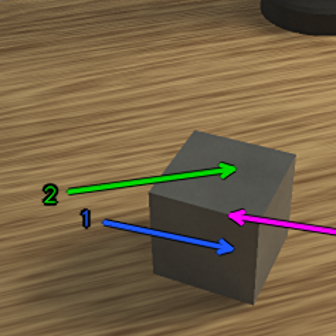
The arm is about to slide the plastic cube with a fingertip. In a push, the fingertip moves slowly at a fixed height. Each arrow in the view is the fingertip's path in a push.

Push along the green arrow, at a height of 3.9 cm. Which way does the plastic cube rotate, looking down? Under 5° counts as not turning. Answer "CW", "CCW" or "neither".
CW
